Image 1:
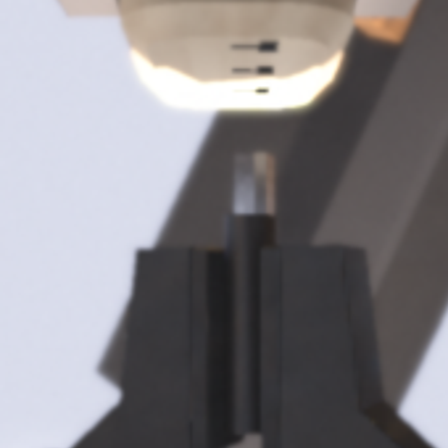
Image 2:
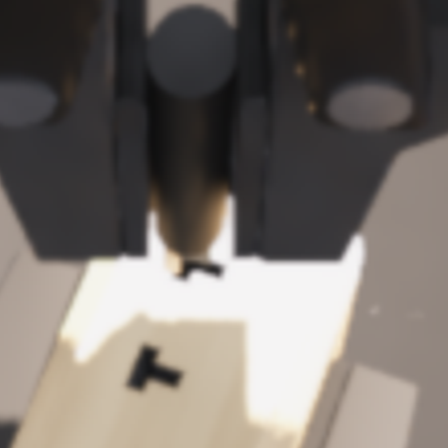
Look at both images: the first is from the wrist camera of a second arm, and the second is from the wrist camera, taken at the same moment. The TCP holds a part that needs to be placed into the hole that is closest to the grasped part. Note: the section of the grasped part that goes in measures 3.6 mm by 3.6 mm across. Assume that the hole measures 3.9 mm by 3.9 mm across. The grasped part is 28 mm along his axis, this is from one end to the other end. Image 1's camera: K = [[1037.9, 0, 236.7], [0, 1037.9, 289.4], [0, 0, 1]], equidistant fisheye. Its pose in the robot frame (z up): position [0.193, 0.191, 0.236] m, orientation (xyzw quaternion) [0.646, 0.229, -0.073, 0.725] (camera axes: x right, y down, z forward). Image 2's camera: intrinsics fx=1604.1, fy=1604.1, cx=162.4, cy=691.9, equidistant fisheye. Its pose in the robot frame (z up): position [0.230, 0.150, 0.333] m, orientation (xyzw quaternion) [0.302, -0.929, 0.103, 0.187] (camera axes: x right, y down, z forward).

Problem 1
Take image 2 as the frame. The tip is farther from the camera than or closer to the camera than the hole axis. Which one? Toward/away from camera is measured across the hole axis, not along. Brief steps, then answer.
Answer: Image 2: tip at [188, 253], hole at [201, 265]
Image 1: tip at [252, 154], hole at [251, 90]
Let g be the gap along the axis, d the offset away from image 2's camera, and s the offset to the right in image 2
s ≈ -1.0 mm
In image 2 it looks 0.9 mm out along the axis: 0.44 g + 0.9 d + 0.01 s = 0.9
In image 1 it looks 6.6 mm out along the axis: 0.98 g + 0.18 d + 0.06 s = 6.6
Solving: g = 7.3 mm, d = -2.5 mm
Final answer: Closer
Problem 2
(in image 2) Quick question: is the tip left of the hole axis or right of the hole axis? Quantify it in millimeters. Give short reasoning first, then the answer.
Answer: Tip at [188, 253], hole at [201, 265]
Gap along the axis ≈ 7.2 mm
Pushed straight in, it lands at [188, 293]
Its miss has a component of 12.6 px left
Scale that way ≈ 12.47 px/mm
Offset = 12.6 / 12.47 = 1.0 mm
Final answer: 1.0 mm left
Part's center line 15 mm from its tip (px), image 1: [252, 301]
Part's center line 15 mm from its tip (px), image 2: [190, 156]
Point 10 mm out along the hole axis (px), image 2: [203, 207]
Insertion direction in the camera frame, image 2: [0.01, 0.19, 0.98]
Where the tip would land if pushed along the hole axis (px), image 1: [252, 85]
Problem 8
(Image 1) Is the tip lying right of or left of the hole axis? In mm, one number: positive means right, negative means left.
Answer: +0.1
